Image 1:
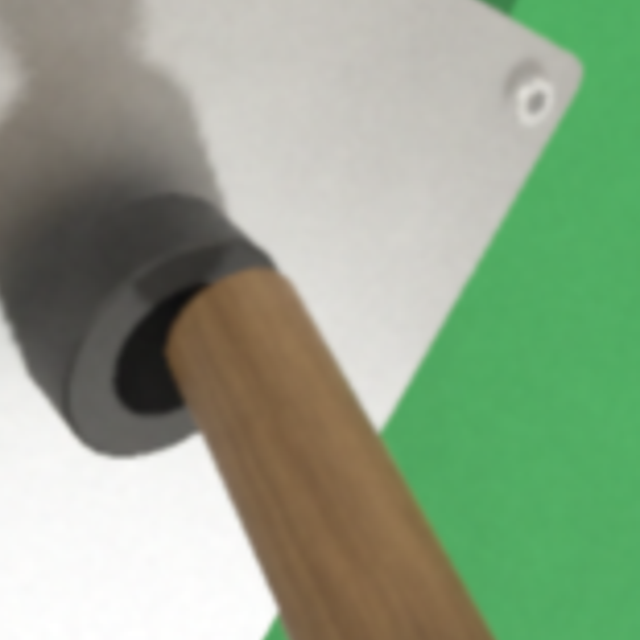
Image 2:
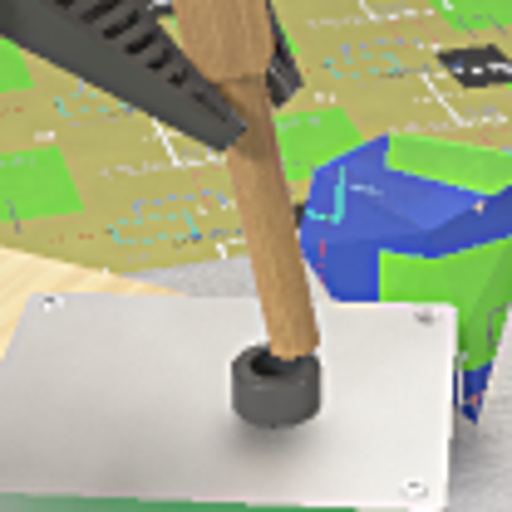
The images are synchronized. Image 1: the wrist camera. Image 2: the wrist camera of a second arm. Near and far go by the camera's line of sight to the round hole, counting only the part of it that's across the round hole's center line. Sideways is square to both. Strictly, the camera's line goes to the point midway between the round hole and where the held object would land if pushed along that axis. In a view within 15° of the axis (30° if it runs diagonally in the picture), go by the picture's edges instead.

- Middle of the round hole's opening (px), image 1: (182, 348)
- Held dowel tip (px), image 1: (235, 326)
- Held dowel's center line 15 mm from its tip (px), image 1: (305, 467)
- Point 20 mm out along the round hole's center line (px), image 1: (313, 493)
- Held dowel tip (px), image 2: (295, 344)
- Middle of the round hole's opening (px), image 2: (276, 364)
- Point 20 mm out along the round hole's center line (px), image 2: (273, 268)
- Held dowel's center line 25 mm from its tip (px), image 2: (268, 221)
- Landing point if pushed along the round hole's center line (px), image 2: (296, 364)
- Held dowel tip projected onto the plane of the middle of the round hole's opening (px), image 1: (210, 300)
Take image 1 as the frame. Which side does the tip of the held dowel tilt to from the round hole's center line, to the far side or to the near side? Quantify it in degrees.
1.5° to the near side
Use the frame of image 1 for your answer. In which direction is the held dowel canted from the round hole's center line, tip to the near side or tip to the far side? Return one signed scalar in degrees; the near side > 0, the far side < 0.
1.5
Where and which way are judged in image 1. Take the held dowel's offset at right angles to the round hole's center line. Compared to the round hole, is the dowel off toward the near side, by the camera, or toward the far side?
Toward the near side, 1.5 mm.
